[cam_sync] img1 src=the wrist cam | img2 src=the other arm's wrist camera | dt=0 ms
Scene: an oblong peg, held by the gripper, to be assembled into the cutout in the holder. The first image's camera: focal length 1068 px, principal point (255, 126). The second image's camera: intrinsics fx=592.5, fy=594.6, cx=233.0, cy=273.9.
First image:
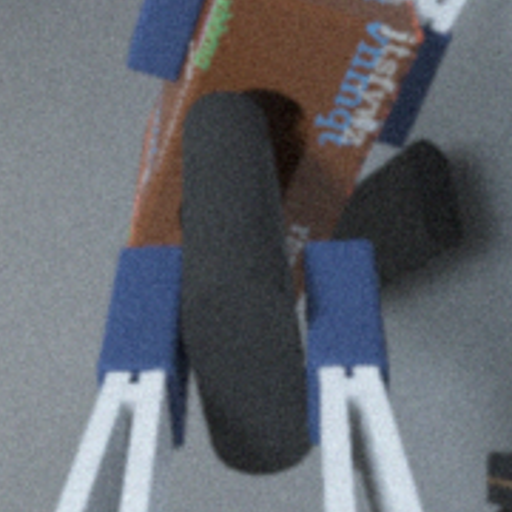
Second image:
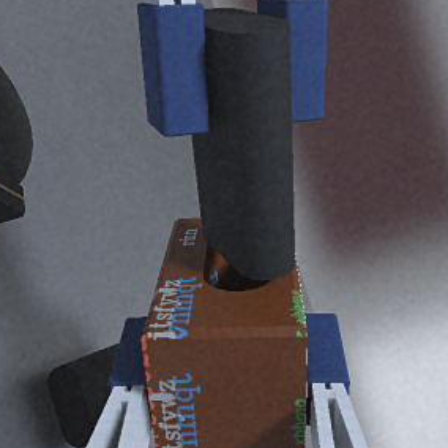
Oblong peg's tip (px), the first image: (234, 175)
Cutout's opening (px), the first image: (242, 175)
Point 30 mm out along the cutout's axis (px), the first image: (241, 278)
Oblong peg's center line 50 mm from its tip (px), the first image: (248, 353)
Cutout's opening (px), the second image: (239, 255)
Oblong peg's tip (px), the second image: (246, 247)
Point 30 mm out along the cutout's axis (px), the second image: (235, 146)
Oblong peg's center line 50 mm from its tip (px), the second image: (232, 49)
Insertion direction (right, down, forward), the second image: [0.04, 0.88, 0.47]
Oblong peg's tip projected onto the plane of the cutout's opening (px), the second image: (247, 258)
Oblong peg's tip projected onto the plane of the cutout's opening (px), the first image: (234, 166)
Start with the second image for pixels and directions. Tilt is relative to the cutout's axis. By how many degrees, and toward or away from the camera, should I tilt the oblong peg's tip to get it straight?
4 degrees, toward the camera.
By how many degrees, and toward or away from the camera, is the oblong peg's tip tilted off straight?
4 degrees, away from the camera.
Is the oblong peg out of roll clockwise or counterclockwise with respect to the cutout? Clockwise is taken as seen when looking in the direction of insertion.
Counterclockwise
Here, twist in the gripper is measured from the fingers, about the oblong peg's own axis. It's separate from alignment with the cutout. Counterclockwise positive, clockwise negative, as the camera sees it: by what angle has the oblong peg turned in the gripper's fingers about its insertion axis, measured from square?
7°
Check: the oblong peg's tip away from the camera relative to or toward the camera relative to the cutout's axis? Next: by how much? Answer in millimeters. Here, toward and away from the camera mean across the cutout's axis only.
Toward, 1.6 mm
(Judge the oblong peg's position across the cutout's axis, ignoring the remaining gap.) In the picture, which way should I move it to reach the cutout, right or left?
left
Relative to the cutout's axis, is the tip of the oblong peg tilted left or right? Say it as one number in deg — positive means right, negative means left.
+2
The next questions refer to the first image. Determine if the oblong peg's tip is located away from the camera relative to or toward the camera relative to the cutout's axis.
Toward
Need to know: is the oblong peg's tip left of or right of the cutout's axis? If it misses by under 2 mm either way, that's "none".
none
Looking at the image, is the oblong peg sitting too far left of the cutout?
Yes
